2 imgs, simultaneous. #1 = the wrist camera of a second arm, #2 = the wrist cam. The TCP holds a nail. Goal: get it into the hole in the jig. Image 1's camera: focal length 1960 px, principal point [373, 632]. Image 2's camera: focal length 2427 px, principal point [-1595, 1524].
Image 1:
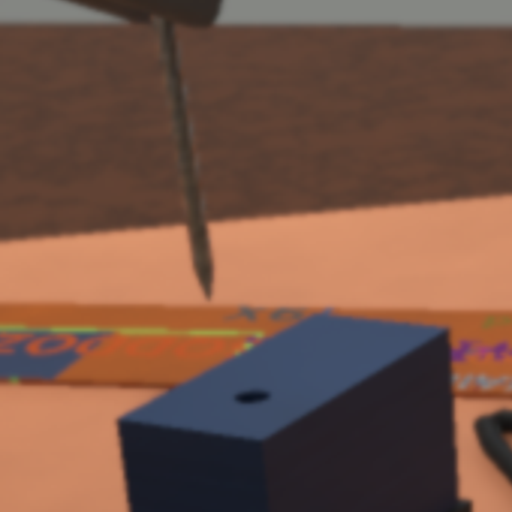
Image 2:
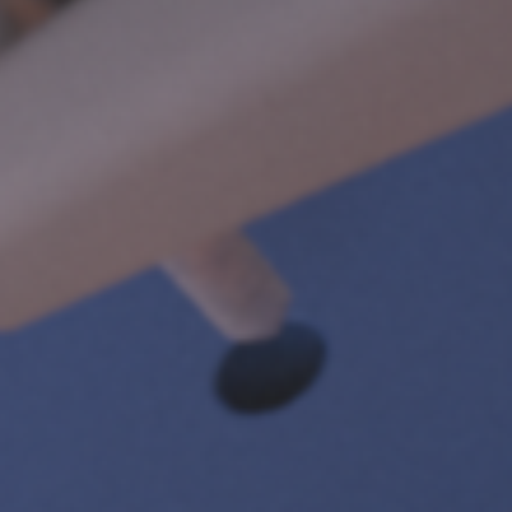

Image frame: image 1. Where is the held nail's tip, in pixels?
[209, 301]
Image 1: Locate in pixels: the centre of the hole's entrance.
[252, 396]
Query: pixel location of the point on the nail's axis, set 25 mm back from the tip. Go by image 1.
[172, 75]
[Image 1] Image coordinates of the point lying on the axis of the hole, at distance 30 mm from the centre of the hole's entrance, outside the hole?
[225, 135]
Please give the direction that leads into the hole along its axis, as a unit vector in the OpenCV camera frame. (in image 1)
[0.07, 0.90, 0.44]
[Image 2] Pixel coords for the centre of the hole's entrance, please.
[269, 365]
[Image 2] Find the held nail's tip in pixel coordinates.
[273, 330]
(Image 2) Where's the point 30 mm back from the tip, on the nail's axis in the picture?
[76, 104]
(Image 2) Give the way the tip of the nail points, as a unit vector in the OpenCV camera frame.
[0.74, -0.07, 0.67]
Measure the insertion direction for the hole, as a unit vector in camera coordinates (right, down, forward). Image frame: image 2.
[0.74, 0.00, 0.67]
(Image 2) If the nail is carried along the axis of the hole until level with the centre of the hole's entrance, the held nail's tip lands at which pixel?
[330, 414]
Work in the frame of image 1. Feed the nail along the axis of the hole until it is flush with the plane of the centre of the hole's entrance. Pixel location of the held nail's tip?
[220, 398]
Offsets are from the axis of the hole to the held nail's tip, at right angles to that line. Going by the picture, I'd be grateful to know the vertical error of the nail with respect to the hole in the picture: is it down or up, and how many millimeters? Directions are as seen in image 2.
Down, 3.0 mm
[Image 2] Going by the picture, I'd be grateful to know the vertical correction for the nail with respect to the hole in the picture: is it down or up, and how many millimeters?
Up, 3.0 mm
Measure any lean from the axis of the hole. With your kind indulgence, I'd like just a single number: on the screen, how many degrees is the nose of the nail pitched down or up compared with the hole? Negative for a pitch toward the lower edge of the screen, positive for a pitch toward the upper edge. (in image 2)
+4°
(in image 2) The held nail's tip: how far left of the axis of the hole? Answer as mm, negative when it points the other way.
-2.3
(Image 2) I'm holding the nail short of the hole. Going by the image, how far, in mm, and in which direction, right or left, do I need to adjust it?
2.3 mm, left
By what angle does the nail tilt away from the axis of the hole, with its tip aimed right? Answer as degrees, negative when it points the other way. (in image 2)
0
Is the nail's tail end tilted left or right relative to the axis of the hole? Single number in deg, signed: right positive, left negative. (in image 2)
0
